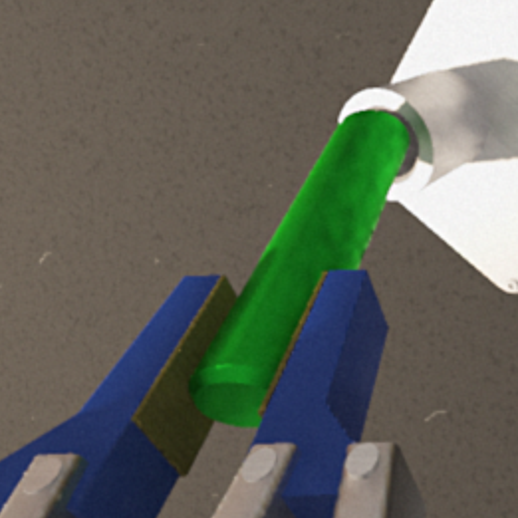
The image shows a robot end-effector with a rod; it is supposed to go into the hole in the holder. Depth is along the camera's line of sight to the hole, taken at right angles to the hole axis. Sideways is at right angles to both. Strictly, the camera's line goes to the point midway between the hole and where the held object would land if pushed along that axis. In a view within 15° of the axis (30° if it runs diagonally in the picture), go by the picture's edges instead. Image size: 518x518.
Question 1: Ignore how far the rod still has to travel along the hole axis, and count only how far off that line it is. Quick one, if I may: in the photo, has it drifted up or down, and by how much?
Up, 4.6 mm
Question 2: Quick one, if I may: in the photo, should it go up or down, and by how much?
Down, 4.6 mm
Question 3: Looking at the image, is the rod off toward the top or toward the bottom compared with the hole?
It's off toward the top of the image.
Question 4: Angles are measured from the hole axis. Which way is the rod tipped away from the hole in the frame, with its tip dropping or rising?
rising
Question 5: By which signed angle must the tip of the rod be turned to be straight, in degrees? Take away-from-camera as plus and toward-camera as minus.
-9°
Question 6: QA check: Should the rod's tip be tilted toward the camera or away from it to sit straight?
The tip should be tilted 9° toward the camera.
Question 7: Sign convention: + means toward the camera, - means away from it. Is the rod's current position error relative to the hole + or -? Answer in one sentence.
The error is +.
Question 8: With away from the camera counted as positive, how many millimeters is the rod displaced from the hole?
-5.0 mm
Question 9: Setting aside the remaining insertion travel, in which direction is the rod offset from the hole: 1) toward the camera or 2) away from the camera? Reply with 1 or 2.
1
